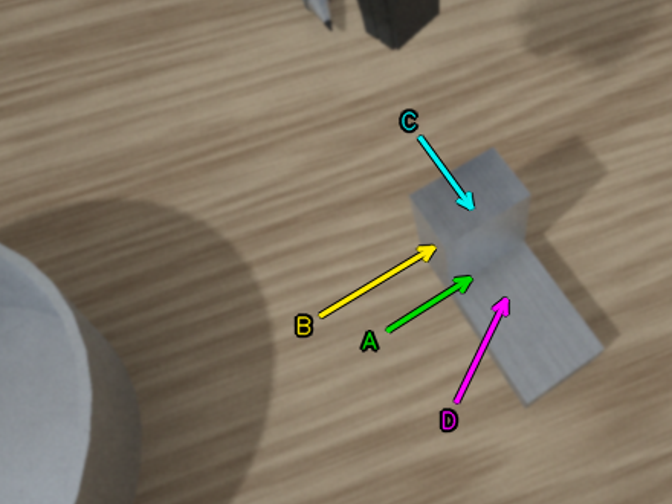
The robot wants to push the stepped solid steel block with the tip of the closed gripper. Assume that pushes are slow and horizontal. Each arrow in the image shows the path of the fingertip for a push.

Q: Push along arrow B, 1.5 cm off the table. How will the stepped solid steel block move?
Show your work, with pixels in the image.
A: The push goes from (321, 315) to (432, 247).
In the image, it goes mostly right.
The center of mass is at (489, 260). Projected to the push's height, it's at (489, 265).
The push's line passes above the center of mass.
Pushing right, above the center of mass, turns it clockwise.
Answer: It slides, and turns clockwise by about 10° (seen from above).
